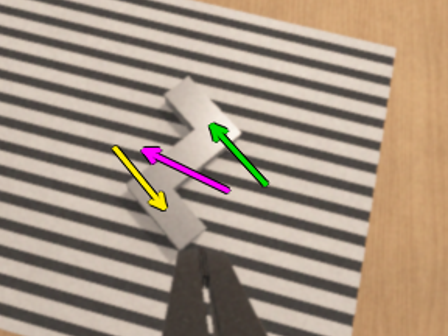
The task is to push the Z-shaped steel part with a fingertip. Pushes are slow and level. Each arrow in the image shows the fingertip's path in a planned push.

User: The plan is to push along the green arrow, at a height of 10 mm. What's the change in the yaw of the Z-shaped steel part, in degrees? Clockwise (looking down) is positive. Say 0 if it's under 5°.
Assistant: -22
